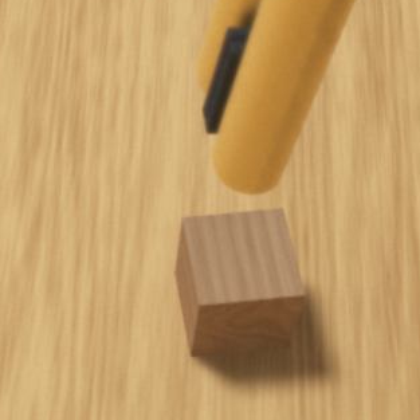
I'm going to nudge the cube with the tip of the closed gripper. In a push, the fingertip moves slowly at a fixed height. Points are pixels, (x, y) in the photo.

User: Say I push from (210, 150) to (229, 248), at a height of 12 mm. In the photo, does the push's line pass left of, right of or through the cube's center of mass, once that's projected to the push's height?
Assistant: Through it

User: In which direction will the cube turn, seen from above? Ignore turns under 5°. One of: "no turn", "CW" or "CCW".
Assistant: no turn
